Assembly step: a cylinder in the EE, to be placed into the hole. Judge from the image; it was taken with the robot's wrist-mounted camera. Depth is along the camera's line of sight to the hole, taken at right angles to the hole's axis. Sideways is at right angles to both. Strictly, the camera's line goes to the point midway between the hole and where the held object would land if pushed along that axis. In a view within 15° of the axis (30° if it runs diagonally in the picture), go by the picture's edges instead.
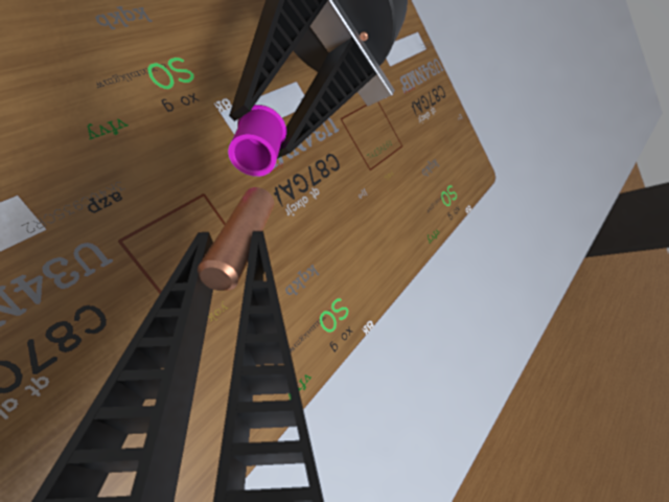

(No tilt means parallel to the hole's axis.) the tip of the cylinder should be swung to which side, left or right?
left
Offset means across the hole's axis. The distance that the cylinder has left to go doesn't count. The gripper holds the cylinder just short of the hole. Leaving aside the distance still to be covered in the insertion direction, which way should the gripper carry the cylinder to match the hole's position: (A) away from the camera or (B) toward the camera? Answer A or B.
B
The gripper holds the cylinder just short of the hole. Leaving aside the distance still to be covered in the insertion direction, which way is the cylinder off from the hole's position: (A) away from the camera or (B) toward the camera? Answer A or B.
A
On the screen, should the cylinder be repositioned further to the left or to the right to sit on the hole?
It should be repositioned further to the left.
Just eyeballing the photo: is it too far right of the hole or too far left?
It's too far right.
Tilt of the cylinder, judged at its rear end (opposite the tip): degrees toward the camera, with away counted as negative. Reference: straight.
5°
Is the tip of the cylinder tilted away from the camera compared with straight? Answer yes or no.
yes
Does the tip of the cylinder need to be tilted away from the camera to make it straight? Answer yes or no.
no
